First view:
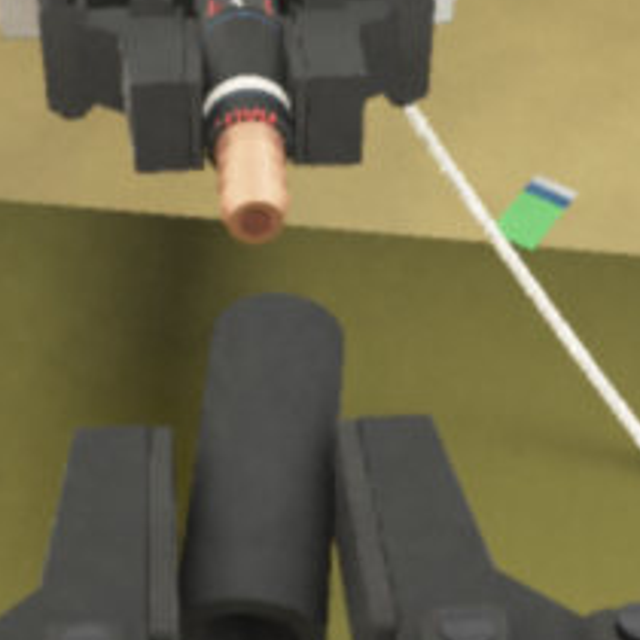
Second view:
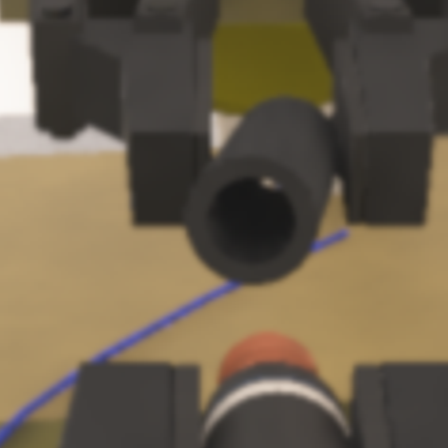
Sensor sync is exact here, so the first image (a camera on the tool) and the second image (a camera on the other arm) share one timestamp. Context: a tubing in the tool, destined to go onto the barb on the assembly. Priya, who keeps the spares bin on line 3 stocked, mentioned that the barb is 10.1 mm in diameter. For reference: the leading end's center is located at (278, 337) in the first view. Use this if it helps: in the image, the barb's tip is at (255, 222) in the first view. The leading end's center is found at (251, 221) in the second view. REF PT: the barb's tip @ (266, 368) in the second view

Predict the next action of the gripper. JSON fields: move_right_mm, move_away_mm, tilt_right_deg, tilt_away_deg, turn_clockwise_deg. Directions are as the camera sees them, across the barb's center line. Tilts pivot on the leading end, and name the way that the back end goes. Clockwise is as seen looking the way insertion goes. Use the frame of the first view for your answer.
{"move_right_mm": -1.6, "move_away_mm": 7.7, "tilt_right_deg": 8, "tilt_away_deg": 0, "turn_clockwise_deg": 0}
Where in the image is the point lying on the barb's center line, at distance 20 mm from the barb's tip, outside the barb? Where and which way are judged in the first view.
(265, 326)
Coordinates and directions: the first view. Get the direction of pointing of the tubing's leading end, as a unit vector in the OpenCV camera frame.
[0.10, -0.81, 0.58]
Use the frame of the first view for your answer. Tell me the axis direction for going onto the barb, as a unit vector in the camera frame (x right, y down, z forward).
[-0.04, -0.80, 0.59]
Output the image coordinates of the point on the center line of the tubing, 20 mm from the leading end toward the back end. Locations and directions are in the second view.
(269, 185)
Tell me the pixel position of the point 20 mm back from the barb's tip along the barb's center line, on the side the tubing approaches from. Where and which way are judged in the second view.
(260, 309)
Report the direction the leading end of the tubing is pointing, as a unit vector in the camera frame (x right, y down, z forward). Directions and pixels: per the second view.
[-0.14, 0.36, -0.92]
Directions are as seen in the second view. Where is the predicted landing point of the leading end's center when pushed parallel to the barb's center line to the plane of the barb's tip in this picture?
(258, 294)
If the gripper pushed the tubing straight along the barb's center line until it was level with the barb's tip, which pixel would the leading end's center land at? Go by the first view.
(263, 177)
